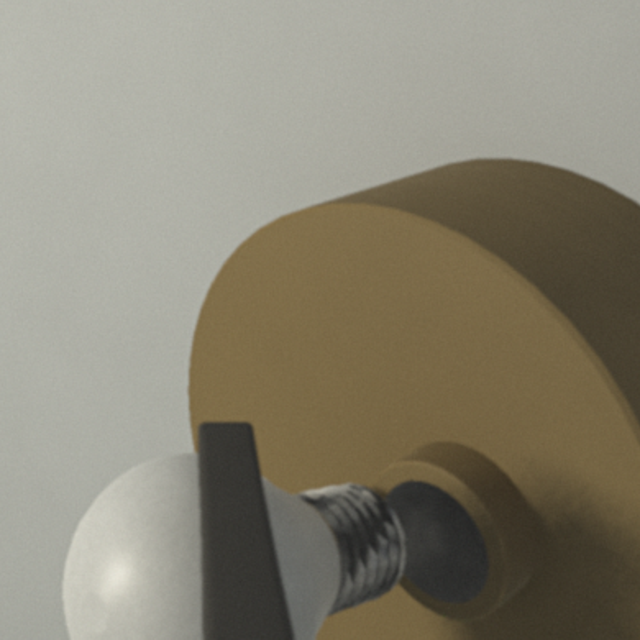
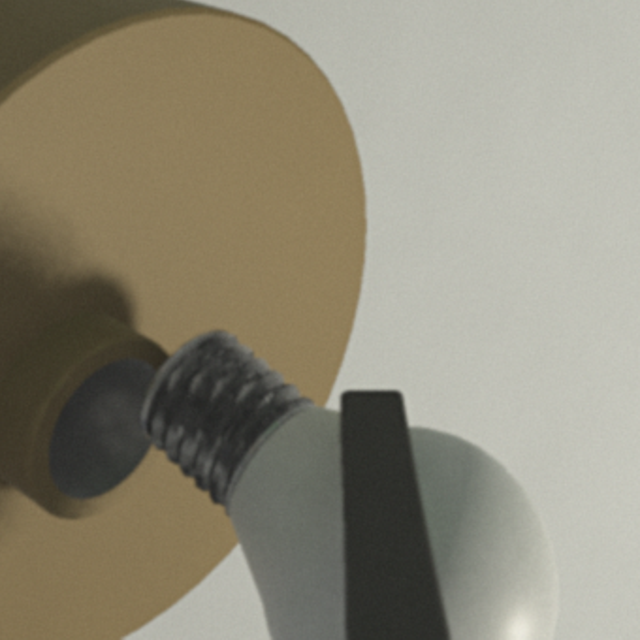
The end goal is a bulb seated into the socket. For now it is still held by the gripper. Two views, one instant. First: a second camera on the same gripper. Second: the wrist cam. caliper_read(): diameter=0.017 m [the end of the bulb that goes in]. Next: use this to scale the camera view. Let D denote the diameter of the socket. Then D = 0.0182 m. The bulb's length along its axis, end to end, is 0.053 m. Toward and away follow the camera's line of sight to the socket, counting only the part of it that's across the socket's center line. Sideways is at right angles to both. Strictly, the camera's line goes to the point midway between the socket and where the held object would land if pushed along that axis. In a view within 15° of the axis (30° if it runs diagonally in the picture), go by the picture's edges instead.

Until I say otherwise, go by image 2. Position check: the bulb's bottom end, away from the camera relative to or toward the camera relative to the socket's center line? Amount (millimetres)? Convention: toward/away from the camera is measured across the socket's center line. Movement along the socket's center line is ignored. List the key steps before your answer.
Image 2: leading end at [185, 381], socket at [108, 428]
Image 1: leading end at [362, 539], socket at [432, 541]
Let g be the gap along the axis, d the offset away from image 2's camera, and s the offset downward in image 2
s ≈ -9.6 mm
In image 2 it looks 5.1 mm out along the axis: 0.76 g + 0.65 d + 0.03 s = 5.1
In image 1 it looks -5.9 mm across the axis (down is positive): -0.99 d + 0.16 s = -5.9
Solving: g = 3.3 mm, d = 4.4 mm
Final answer: away, 4.4 mm
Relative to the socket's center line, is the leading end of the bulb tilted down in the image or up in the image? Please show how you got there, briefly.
Leading end at [185, 381]
30 mm back along its center line: [361, 537]
If it were straight, that would be at [369, 485]
The difference has a component of 48.0 px down in the image
At about 9.26 px/mm, that's 48.0 / 9.26 = 5.2 mm
Its back end leans asin(5.2 / 30) = 10° that way, so its leading end points up in the image
Final answer: up
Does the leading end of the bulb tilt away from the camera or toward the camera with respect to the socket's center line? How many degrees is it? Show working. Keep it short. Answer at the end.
If it were straight, the bulb would be seen about 51° from end-on
It's seen about 63° from end-on
Its back end leans 63 - 51 = 12° away from the camera, so its leading end points toward the camera
Final answer: toward, 12°
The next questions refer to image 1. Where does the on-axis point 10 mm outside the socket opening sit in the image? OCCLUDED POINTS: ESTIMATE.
[391, 570]
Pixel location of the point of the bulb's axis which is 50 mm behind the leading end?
[114, 608]
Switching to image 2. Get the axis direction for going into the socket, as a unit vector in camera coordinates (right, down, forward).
[-0.74, -0.22, 0.63]
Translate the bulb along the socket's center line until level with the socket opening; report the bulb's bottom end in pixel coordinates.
[168, 372]
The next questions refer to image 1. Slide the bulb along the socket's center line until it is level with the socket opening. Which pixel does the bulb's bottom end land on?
[375, 530]
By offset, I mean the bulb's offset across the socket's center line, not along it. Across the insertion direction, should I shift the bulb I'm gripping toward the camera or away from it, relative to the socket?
I should shift it toward the camera.
